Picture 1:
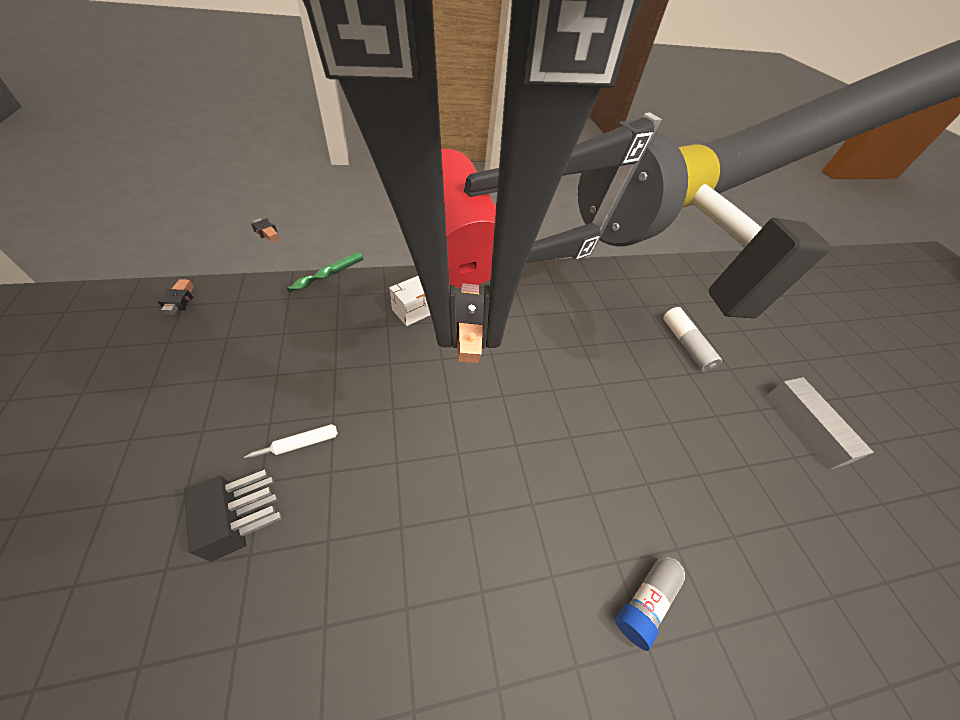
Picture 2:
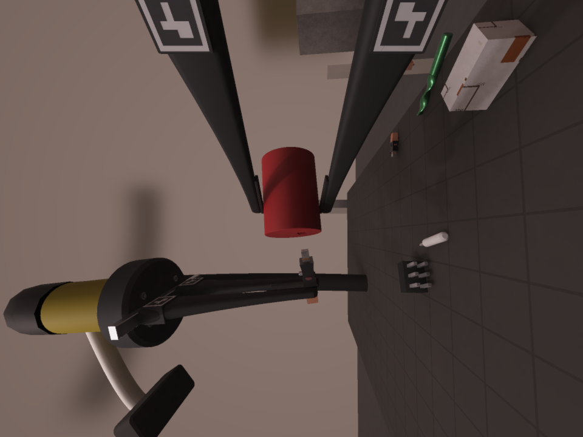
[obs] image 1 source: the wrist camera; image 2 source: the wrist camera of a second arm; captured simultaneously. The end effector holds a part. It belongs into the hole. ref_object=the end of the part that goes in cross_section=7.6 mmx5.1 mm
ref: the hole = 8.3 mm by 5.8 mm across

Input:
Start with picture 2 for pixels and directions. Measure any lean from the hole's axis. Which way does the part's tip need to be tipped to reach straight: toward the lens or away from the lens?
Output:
Away from the lens, by 18°.

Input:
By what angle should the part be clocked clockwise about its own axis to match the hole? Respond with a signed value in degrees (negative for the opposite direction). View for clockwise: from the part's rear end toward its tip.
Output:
-8

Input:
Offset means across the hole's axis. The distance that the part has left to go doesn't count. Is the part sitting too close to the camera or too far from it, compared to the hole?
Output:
Too far

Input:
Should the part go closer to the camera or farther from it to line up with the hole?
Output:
Closer

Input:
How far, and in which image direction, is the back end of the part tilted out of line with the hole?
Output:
4° to the right

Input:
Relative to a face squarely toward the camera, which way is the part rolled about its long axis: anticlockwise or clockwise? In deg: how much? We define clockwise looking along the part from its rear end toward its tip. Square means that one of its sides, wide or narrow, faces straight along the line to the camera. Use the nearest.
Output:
Unclear from this view: probably between 21° clockwise and 22° anticlockwise. A closer look or another angle would help.
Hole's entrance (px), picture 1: x=468, y=267
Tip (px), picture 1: x=469, y=287
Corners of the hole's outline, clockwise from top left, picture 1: x=459, y=265, x=476, y=261, x=476, y=270, x=459, y=274
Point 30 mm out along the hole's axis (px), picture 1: x=489, y=316
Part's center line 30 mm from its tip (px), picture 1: x=469, y=343
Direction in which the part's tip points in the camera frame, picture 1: [-0.01, -0.87, 0.49]
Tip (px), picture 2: x=304, y=250
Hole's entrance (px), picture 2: x=301, y=233
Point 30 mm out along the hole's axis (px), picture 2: x=305, y=277
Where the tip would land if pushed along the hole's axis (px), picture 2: x=303, y=233
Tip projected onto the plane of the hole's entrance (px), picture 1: x=462, y=269
